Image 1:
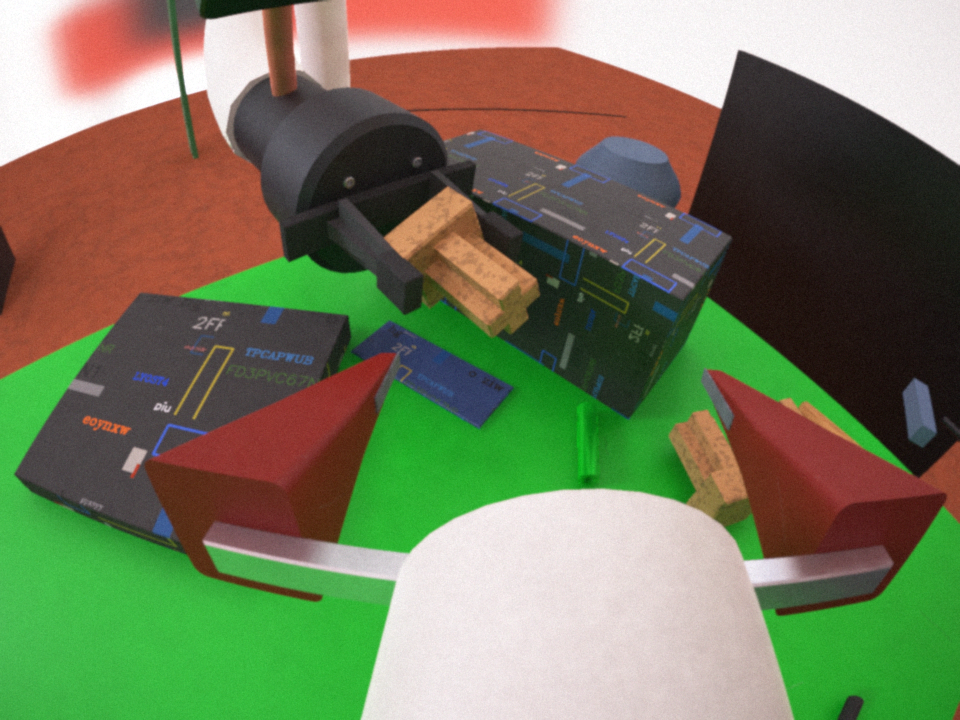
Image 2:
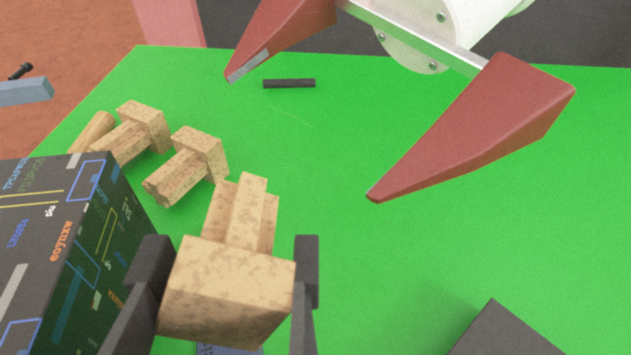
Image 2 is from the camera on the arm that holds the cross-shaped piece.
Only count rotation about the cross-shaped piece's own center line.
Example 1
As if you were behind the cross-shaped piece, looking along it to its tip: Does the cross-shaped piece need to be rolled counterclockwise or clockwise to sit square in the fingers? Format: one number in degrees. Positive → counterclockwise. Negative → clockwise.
24.3
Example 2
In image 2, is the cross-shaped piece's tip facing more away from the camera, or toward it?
Away
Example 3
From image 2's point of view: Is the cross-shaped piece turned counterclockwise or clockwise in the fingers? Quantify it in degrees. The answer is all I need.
Clockwise, 24.3°
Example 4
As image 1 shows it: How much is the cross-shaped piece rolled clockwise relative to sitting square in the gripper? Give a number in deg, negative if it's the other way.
-24.3
